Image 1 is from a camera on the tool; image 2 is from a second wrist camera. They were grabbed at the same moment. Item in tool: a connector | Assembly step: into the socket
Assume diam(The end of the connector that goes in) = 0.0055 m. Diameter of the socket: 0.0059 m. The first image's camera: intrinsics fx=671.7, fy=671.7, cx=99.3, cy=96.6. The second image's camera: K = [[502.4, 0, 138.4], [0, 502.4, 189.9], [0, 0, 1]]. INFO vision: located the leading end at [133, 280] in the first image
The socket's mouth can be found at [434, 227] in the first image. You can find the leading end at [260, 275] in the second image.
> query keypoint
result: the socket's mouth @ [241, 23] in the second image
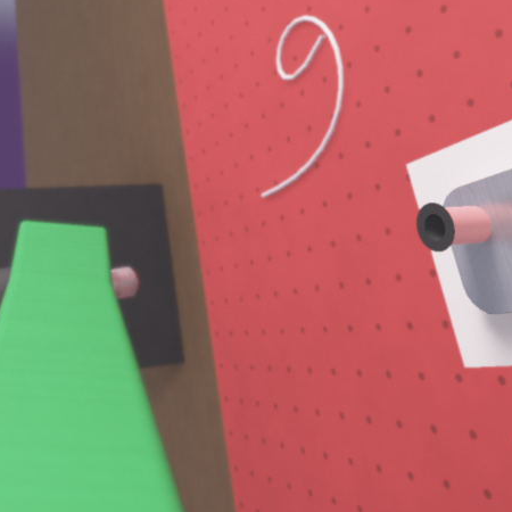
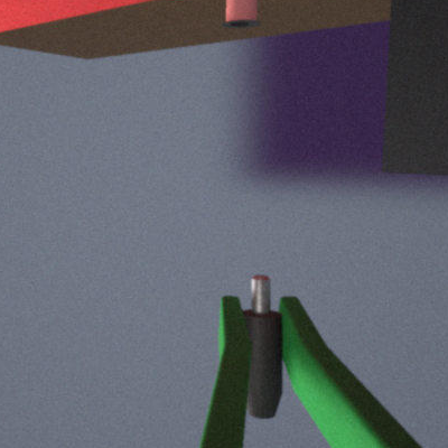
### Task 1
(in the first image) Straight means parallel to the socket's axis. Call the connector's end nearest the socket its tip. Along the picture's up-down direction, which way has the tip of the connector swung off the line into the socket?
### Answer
Upward

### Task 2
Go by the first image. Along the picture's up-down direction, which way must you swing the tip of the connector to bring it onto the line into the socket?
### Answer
Downward

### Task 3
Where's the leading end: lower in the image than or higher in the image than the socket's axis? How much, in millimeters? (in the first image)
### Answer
Lower, 6.5 mm

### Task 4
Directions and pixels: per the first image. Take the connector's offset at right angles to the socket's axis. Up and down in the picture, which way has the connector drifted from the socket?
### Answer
Down

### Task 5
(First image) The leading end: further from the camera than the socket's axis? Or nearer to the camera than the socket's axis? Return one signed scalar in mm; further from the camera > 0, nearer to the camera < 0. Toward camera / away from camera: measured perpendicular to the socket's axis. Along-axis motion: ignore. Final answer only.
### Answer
+3.4

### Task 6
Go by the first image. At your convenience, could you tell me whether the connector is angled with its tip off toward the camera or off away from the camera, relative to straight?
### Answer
Away
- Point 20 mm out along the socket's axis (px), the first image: [362, 231]
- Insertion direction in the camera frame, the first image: [0.95, 0.01, 0.32]
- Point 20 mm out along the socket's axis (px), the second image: [239, 95]
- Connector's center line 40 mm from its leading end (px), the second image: [261, 412]
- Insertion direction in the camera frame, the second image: [0.00, -0.99, -0.11]
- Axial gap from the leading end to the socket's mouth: 72.7 mm
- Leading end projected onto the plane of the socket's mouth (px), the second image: [267, 23]
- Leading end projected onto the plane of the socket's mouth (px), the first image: [429, 256]

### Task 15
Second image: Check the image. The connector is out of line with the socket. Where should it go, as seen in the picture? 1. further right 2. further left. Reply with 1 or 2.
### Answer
2

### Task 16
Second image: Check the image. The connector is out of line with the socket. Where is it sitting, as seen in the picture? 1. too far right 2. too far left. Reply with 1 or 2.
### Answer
1

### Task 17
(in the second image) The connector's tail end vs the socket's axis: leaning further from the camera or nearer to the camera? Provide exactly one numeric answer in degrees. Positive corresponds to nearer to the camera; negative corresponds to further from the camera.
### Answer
+8

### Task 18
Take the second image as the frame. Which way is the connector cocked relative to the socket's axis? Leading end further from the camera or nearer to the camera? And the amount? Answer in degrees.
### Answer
Further, 8°

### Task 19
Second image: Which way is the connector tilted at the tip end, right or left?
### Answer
Left
